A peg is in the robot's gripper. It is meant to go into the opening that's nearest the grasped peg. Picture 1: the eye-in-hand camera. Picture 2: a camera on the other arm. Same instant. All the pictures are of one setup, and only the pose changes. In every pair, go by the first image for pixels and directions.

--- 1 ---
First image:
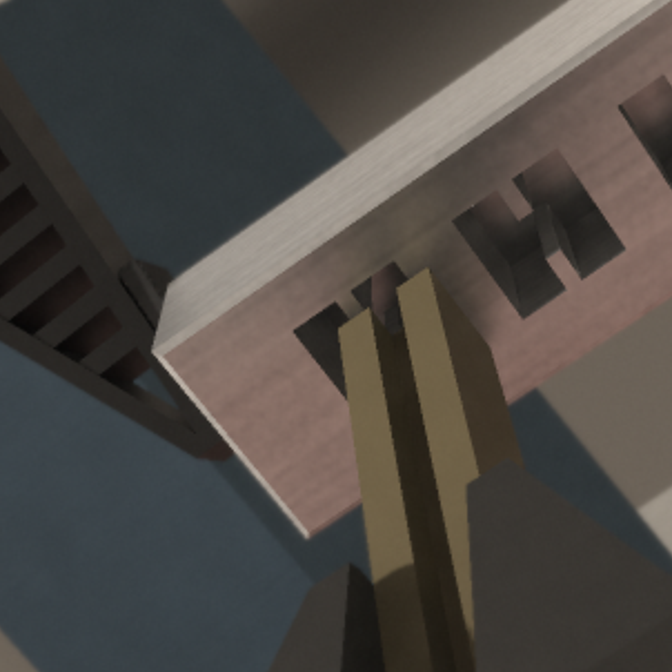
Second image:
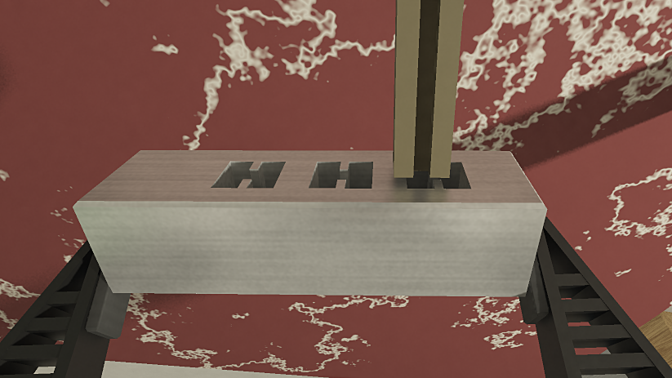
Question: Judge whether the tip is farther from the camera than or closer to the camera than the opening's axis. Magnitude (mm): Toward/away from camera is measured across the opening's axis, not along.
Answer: Closer, 0.6 mm
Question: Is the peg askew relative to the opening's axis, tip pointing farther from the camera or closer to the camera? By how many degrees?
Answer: Closer, 5°
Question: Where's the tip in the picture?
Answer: (414, 338)
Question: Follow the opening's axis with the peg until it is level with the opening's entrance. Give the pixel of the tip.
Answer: (414, 335)

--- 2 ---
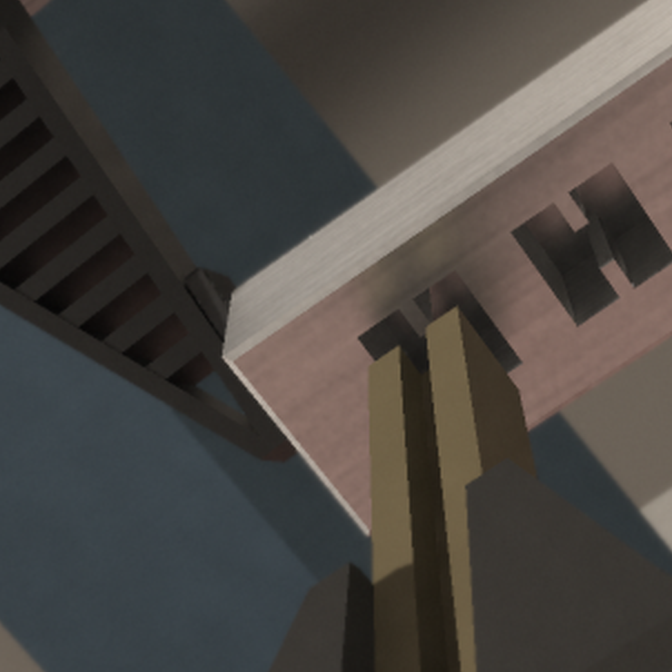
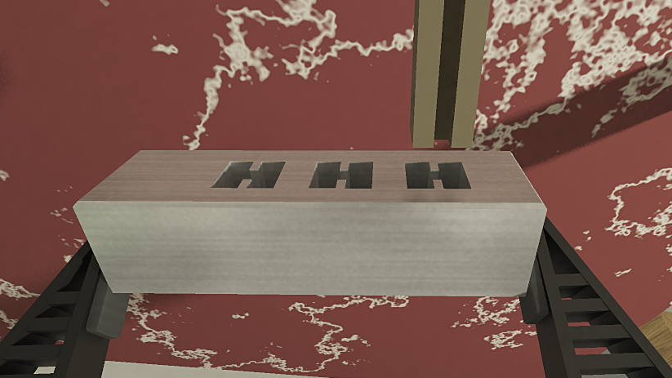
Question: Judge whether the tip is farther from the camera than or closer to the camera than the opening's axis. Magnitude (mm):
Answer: 0.0 mm
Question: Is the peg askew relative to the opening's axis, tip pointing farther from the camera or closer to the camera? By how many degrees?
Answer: 0°
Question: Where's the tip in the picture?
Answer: (443, 378)
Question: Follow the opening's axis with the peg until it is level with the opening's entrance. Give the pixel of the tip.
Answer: (440, 350)

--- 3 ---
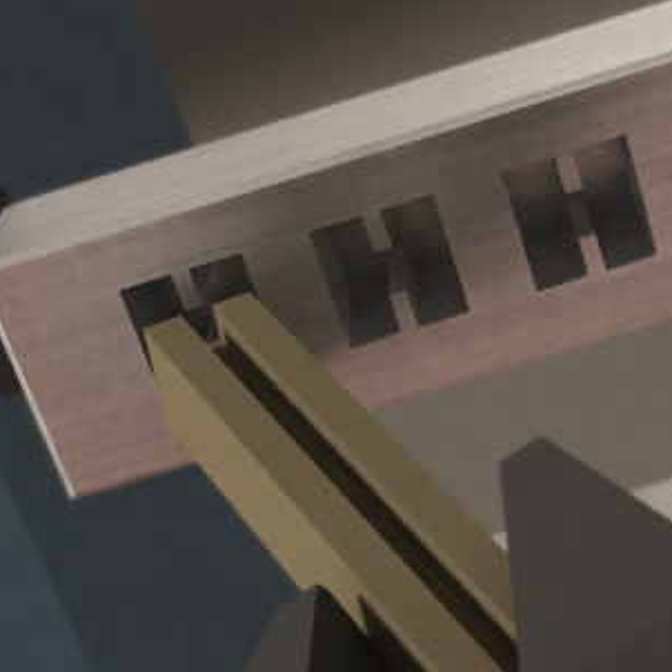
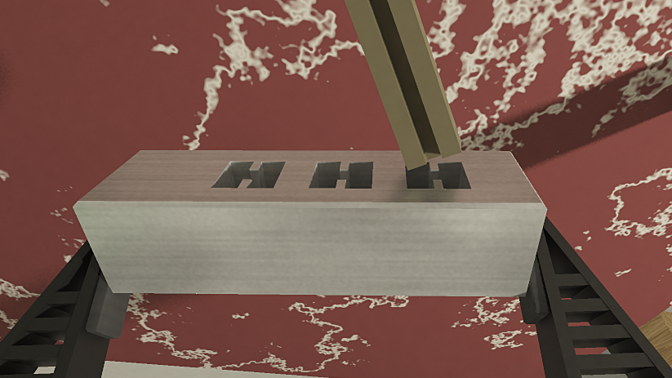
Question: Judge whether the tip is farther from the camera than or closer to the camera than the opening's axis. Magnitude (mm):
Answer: Farther, 1.3 mm
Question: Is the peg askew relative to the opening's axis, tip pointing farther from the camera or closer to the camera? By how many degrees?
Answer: Closer, 1°
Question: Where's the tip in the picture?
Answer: (208, 359)
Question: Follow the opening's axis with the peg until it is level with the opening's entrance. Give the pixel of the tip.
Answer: (210, 347)
